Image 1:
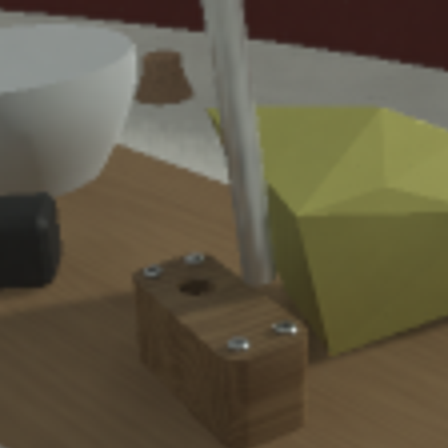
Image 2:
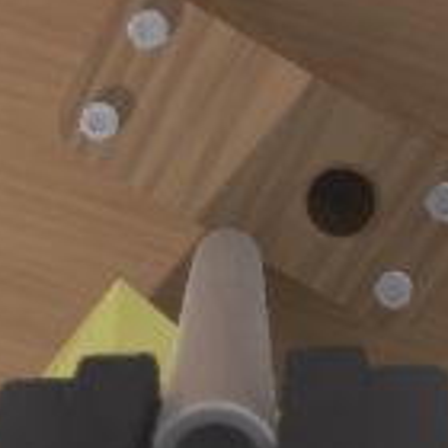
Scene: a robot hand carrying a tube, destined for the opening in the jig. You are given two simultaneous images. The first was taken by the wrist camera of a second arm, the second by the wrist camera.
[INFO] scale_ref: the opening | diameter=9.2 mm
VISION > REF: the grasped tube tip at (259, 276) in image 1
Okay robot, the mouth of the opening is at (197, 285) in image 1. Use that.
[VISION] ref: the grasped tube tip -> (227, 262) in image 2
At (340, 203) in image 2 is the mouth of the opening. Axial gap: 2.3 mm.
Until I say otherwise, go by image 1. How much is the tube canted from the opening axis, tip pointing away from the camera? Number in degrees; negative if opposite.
+1
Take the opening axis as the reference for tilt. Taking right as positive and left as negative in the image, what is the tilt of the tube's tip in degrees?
6°
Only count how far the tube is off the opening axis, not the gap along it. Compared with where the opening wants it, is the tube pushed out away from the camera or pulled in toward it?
Pulled in
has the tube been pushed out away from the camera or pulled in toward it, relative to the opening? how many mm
pulled in toward the camera, 0.9 mm
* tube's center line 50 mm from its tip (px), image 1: (235, 97)
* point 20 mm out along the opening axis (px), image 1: (193, 216)
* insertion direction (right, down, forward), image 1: [0.04, 0.85, 0.52]
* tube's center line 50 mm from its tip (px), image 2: (224, 316)
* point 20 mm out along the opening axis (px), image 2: (336, 229)
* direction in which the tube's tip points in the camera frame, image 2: [-0.06, -0.22, 0.97]
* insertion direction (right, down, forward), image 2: [0.01, -0.29, 0.96]
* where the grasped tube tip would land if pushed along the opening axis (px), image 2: (228, 259)
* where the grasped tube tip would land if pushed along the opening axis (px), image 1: (259, 284)
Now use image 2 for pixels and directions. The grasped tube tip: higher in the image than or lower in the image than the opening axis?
lower
